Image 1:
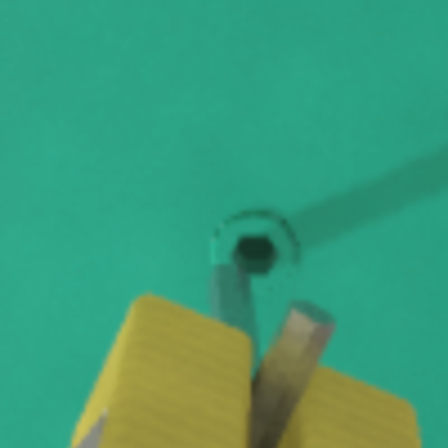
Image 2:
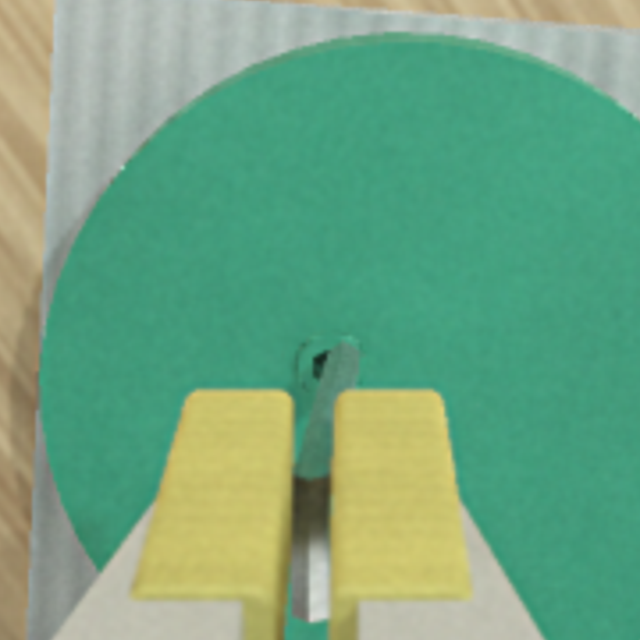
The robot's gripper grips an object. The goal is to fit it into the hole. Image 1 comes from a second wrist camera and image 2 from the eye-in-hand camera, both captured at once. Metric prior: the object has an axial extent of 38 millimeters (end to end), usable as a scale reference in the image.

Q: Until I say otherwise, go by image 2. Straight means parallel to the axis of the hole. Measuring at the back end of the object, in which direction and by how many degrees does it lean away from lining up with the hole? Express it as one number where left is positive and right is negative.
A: +4.8°
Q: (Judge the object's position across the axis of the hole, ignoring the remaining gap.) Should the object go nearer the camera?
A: No
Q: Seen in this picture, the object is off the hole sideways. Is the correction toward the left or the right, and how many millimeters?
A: Toward the left, 1.6 mm
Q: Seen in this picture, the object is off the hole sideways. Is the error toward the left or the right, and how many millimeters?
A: Toward the right, 1.6 mm
